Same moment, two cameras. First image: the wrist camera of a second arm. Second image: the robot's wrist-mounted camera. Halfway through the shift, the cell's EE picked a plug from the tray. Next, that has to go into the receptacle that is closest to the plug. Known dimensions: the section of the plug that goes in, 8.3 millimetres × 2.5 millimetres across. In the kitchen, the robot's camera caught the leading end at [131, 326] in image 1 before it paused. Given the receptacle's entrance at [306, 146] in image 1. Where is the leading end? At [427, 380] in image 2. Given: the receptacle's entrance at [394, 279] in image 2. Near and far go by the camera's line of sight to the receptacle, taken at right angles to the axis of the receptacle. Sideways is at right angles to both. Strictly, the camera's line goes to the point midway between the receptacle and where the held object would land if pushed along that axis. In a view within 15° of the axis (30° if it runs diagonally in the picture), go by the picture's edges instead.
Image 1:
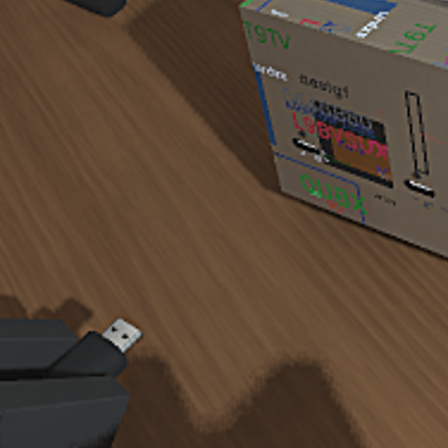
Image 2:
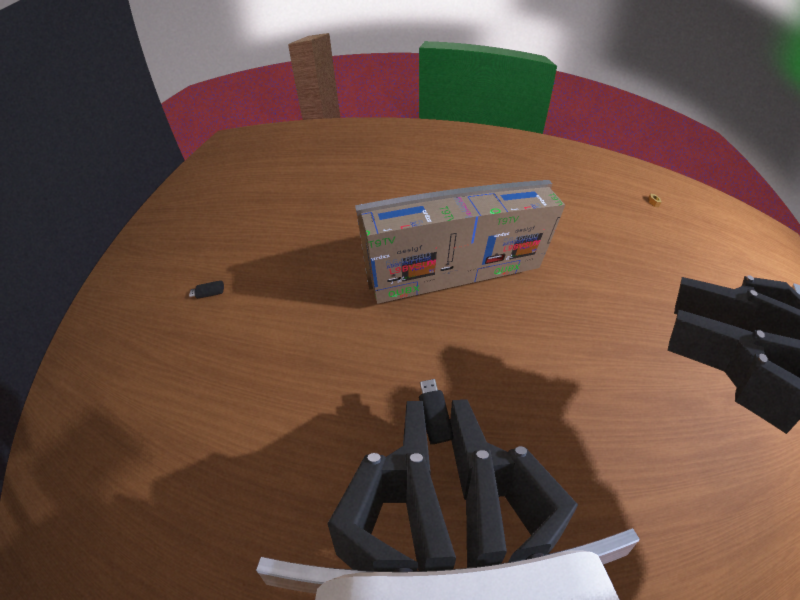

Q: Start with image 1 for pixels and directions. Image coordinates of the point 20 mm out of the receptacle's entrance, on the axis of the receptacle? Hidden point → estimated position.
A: [257, 195]
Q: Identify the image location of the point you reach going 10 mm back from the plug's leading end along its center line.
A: [100, 356]
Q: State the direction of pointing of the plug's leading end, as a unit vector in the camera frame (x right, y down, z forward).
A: [0.58, -0.58, 0.58]
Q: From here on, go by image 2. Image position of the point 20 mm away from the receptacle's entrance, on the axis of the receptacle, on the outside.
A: [402, 305]
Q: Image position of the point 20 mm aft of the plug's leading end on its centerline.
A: [436, 418]
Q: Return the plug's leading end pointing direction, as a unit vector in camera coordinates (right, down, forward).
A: [-0.19, -0.81, 0.56]
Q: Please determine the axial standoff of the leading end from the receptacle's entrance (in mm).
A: 67
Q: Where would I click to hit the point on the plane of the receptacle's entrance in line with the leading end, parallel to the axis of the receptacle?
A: [395, 279]
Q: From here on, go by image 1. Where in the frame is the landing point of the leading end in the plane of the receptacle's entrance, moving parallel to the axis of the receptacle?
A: [308, 148]
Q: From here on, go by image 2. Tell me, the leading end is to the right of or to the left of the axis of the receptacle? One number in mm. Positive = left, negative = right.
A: -1
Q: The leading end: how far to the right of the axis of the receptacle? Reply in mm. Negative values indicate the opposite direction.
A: 1
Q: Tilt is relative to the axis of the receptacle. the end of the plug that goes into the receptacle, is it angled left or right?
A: right
